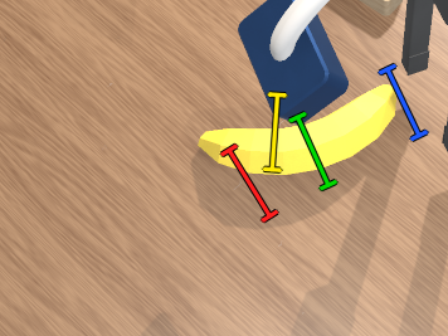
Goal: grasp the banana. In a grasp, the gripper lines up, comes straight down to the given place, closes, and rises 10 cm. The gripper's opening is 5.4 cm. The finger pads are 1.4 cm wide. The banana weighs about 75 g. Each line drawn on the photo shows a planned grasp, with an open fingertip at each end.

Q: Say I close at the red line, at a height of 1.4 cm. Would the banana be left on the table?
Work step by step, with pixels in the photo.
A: Open fingertips: (229, 150) and (269, 216)
Way in: a finger hits the banana at (237, 136).
Answer: Yes.
